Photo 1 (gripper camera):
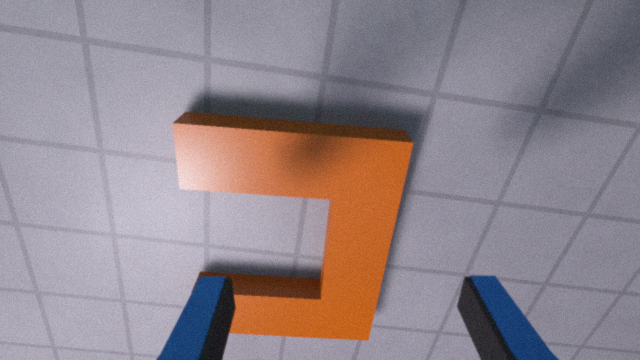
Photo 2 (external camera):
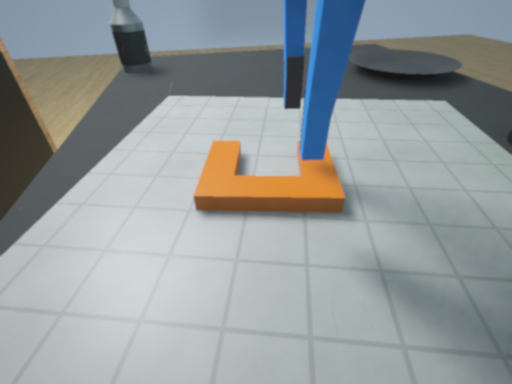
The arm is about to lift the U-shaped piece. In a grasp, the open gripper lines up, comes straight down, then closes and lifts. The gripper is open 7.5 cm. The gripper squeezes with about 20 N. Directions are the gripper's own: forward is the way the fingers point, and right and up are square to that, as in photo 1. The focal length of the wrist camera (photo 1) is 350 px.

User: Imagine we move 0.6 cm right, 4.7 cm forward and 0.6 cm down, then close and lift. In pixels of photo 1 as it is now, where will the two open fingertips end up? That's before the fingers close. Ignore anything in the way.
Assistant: (269, 224) and (433, 224)

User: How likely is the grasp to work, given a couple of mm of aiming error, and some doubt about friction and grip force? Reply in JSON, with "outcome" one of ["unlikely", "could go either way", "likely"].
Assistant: {"outcome": "could go either way"}

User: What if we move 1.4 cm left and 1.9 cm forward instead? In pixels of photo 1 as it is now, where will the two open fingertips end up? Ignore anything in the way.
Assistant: (208, 254) and (405, 253)

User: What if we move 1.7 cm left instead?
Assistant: (182, 292) and (409, 291)
